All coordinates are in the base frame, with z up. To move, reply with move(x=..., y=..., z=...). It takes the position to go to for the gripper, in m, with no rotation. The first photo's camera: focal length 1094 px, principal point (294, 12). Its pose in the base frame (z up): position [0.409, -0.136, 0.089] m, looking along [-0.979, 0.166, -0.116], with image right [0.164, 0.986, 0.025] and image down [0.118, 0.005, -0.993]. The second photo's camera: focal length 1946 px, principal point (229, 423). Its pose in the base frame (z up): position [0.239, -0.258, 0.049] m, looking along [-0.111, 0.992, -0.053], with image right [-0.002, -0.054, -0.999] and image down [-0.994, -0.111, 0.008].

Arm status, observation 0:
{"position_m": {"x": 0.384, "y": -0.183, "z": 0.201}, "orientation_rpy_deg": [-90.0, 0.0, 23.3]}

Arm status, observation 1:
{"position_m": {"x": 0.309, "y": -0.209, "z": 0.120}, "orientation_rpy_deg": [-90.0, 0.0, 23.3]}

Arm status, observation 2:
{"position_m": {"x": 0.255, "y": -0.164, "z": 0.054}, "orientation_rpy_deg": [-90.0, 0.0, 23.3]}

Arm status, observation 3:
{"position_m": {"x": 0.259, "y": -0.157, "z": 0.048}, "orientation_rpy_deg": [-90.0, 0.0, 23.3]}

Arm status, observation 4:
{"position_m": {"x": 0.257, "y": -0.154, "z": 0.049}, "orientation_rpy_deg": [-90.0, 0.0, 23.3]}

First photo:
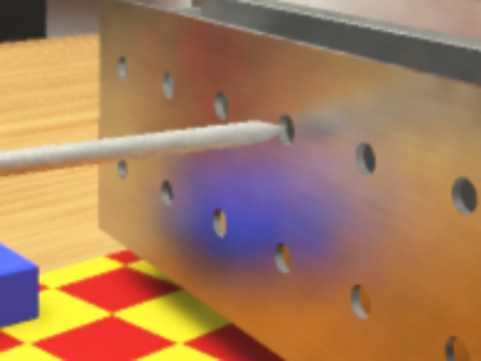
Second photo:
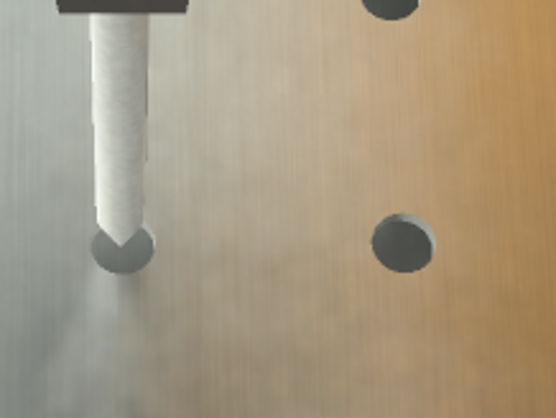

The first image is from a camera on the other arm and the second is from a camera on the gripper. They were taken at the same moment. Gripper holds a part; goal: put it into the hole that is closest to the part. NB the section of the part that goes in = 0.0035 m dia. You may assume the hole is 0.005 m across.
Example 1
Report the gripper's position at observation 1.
{"x": 0.309, "y": -0.209, "z": 0.120}

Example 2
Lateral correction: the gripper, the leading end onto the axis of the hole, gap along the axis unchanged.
move(x=0.257, y=-0.154, z=0.049)
